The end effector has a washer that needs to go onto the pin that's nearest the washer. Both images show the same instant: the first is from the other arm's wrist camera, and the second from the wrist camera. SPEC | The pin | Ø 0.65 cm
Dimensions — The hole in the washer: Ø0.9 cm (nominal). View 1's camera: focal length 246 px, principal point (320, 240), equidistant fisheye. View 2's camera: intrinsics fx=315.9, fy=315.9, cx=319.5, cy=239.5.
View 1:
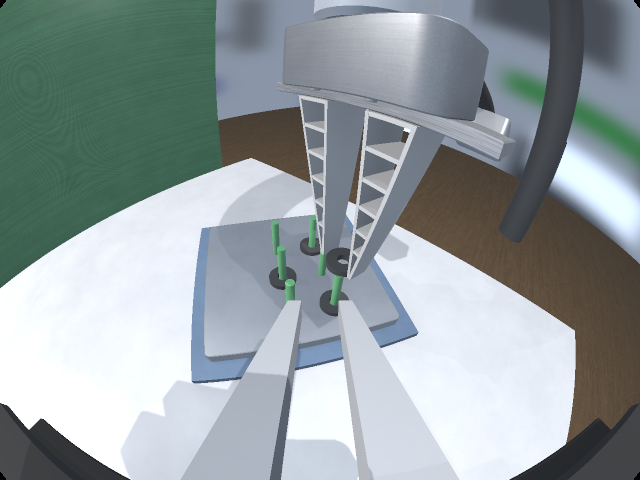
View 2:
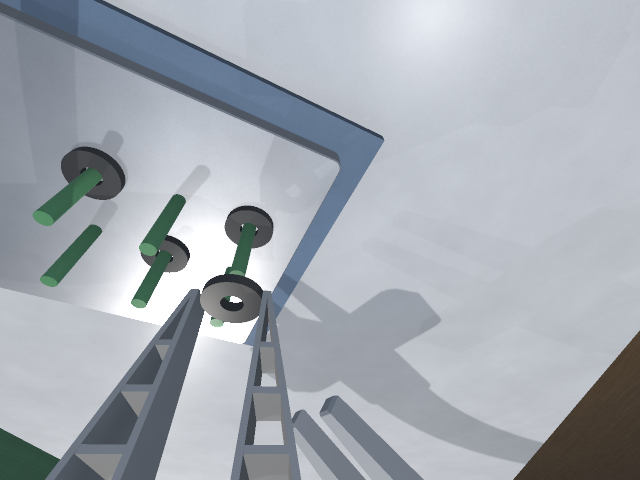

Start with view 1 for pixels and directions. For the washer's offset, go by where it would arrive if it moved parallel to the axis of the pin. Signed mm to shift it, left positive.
0.9 mm
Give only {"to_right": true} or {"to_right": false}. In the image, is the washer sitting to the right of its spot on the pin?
{"to_right": true}
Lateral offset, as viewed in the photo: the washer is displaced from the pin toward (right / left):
Right
